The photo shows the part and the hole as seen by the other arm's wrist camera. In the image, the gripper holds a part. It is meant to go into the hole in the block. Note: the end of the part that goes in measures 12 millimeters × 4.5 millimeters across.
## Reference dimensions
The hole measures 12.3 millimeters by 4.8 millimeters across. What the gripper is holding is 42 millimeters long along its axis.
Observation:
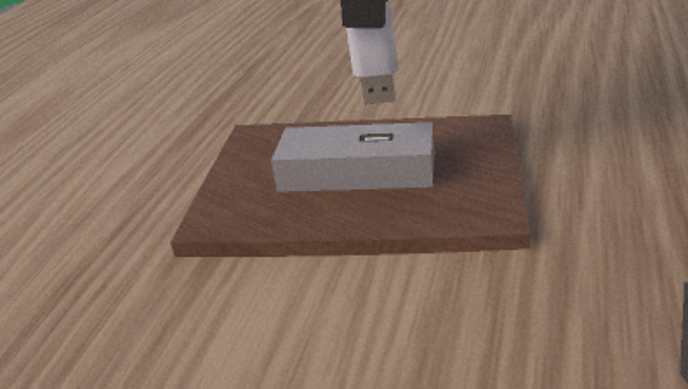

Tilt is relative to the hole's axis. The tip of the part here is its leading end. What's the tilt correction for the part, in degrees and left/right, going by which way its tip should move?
2.8° left
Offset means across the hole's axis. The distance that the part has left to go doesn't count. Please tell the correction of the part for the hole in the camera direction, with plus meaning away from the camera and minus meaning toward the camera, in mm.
+2.5 mm
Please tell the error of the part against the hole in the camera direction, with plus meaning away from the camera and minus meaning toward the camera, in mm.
-2.5 mm
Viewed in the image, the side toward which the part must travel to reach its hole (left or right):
Left
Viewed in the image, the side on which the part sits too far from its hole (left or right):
Right
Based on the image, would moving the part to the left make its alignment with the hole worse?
No
